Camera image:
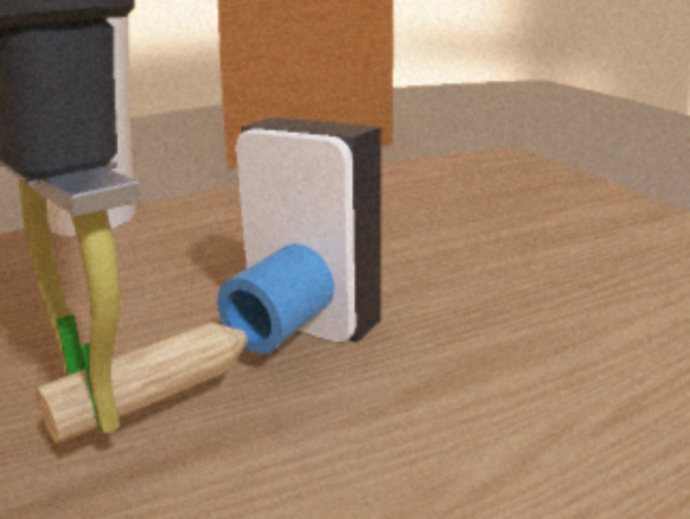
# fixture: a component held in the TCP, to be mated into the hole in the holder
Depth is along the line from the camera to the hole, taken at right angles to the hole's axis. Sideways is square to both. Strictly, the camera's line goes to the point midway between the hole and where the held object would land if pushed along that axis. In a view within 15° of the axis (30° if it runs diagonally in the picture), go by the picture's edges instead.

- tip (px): (243, 337)
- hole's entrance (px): (248, 316)
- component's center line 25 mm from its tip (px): (195, 356)
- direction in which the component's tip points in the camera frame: [0.67, -0.27, 0.69]
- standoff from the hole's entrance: 5 mm
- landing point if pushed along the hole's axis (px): (249, 332)
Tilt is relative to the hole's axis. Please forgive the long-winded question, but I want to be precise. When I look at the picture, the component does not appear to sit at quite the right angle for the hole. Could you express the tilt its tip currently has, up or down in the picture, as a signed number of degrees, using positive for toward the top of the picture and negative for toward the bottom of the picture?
-12°
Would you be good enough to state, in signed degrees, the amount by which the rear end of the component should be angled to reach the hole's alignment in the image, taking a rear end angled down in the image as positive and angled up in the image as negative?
+12°
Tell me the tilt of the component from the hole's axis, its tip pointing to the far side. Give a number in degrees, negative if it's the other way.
-9
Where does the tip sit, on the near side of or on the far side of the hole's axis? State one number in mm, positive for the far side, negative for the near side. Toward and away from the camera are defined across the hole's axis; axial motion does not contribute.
+6
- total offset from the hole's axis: 8 mm
